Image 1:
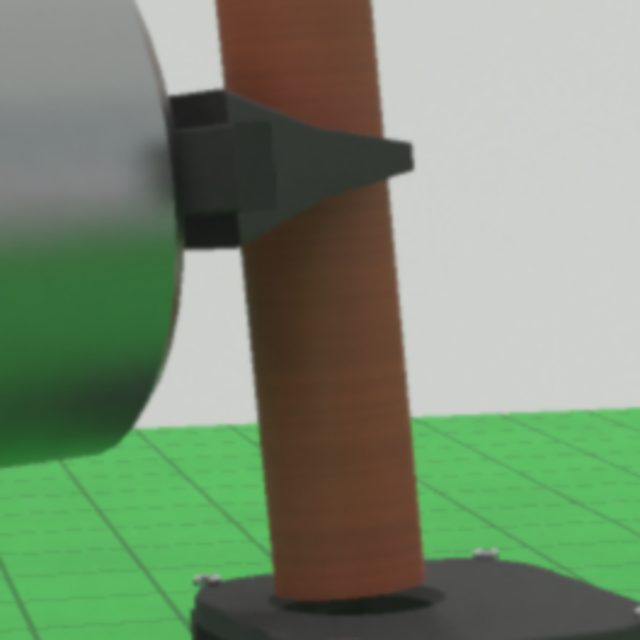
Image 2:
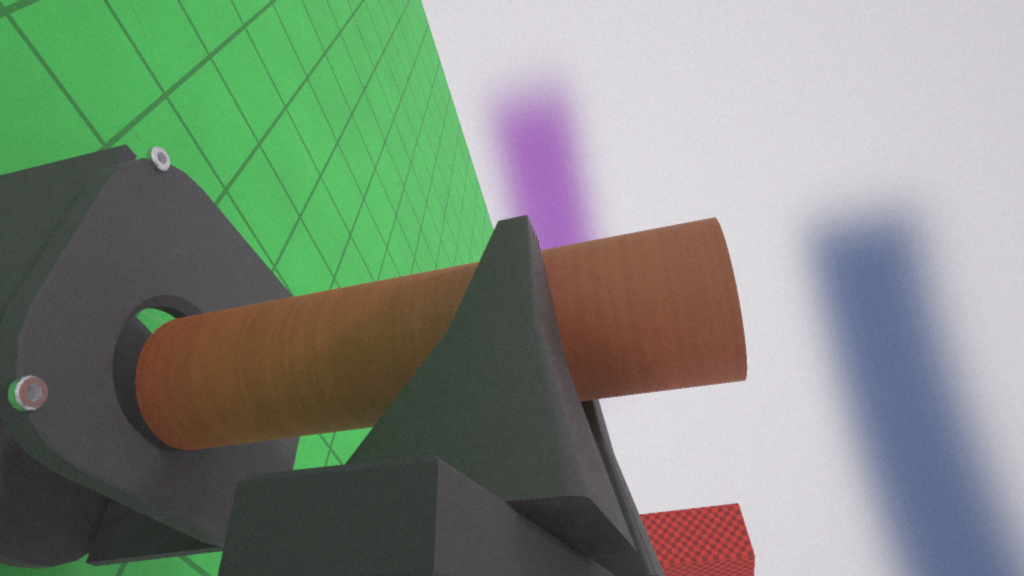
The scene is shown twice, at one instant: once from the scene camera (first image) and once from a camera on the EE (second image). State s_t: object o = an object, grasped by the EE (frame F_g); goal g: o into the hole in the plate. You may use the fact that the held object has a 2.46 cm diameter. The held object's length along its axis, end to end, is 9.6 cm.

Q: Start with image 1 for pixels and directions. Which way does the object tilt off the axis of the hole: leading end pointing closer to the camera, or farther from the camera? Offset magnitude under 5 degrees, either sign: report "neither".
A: neither

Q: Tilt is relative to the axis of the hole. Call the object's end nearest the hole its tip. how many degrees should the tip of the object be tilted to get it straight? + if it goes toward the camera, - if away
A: -2°

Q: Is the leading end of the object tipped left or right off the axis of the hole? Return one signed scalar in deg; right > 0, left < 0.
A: 4

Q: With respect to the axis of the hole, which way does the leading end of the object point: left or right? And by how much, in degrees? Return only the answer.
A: Right, 4 degrees

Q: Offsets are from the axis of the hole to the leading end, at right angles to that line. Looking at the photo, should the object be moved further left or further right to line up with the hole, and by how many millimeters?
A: Further right, 1 mm

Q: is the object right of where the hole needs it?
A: no

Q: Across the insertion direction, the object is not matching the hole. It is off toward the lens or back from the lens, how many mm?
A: Toward the lens, 2 mm.
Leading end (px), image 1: (350, 586)
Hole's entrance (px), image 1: (357, 598)
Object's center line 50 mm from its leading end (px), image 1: (320, 279)
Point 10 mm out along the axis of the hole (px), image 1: (355, 538)
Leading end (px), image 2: (192, 382)
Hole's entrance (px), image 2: (177, 371)
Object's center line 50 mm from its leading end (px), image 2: (440, 343)
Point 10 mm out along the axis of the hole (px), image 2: (225, 363)
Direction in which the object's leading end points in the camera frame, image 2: [-0.96, 0.17, 0.23]
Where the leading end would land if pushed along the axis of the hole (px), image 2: (180, 384)
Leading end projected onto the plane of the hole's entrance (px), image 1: (351, 600)

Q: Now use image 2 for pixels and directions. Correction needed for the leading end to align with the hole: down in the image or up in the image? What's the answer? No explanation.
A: Up

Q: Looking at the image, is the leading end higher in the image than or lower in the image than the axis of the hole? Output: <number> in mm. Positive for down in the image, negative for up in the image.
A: 2

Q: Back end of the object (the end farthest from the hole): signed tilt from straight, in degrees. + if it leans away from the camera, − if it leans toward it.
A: -4°

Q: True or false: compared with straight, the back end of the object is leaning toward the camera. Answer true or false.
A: true
